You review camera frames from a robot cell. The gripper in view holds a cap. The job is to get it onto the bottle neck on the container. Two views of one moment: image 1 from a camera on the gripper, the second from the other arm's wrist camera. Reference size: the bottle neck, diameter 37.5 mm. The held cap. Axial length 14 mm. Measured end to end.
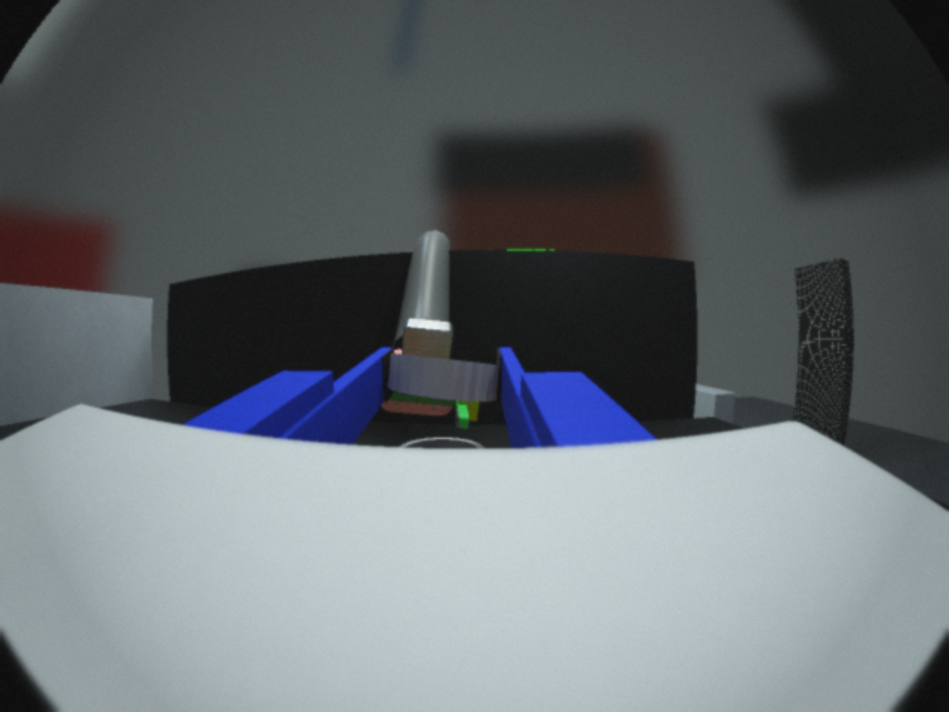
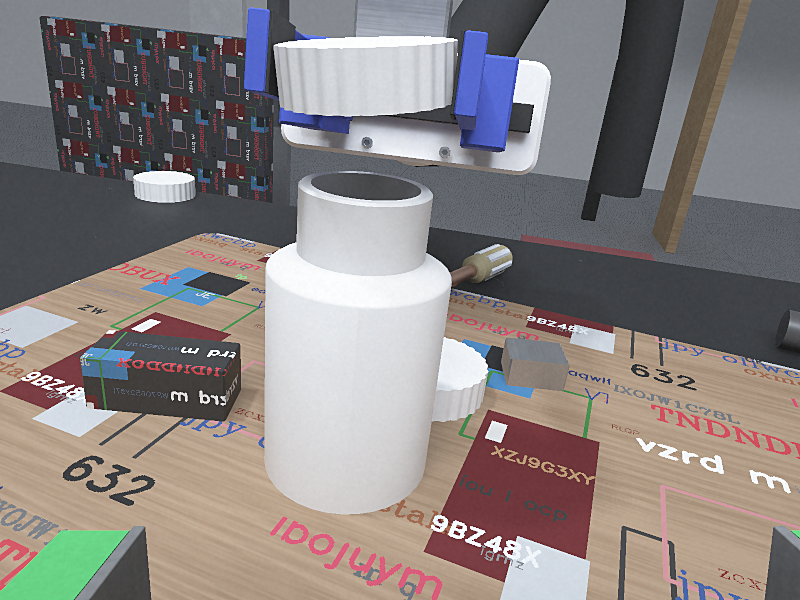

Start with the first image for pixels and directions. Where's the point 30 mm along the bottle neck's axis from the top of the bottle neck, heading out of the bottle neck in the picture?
(439, 376)

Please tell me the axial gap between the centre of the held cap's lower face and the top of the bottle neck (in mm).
22.9 mm

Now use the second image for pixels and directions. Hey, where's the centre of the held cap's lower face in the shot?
(368, 101)

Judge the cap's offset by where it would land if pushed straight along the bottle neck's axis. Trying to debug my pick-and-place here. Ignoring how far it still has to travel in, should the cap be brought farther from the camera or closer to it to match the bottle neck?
Farther

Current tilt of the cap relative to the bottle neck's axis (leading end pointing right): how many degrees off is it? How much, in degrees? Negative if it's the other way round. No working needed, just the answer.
+7

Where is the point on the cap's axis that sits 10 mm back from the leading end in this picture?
(366, 58)

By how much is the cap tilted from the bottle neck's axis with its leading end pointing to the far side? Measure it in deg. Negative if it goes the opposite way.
+2

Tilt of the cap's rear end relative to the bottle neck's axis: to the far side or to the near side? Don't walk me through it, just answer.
Near side

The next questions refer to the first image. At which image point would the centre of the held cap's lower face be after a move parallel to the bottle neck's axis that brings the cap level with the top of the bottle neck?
(442, 446)

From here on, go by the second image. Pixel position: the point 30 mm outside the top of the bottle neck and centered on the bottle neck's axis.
(375, 70)

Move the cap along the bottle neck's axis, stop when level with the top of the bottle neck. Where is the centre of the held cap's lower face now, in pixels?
(362, 189)

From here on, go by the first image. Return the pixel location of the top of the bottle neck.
(440, 449)

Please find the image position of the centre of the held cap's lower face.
(441, 393)

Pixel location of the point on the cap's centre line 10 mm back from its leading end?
(444, 368)

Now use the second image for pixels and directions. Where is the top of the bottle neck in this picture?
(366, 185)
